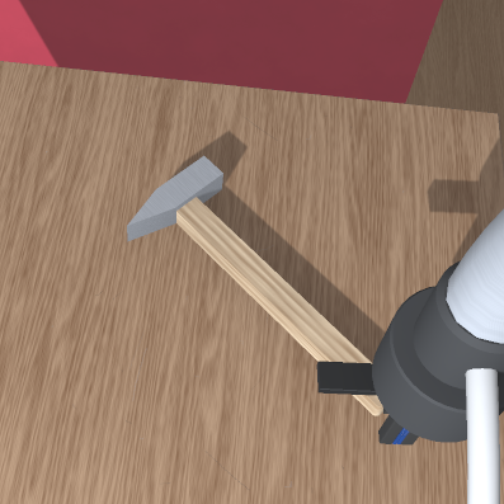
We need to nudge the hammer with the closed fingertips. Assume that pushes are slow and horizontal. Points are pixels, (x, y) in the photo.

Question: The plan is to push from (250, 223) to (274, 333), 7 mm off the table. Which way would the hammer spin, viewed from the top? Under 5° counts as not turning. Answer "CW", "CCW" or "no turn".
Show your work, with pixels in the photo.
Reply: In the photo, it goes mostly down.
The center of mass is at (192, 210).
The push's line passes right of the center of mass.
Pushing down, right of the center of mass, turns it clockwise.
Answer: CW
